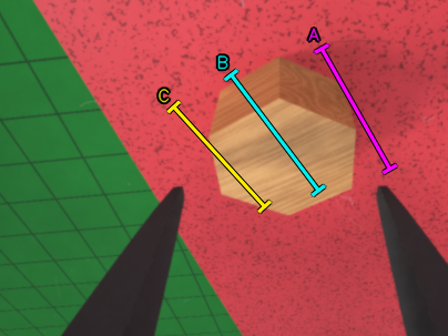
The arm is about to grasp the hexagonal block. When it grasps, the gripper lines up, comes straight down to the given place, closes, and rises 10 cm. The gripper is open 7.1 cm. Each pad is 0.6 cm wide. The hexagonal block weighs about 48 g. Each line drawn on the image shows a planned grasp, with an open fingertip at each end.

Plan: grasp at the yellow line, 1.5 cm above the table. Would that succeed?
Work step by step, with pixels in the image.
Open fingertips: (173, 106) and (264, 206)
Way in: clear.
The fingers overlap it by 1.6 cm from their tips.
They only catch its edge, so the first finger pushes it aside.
Answer: No
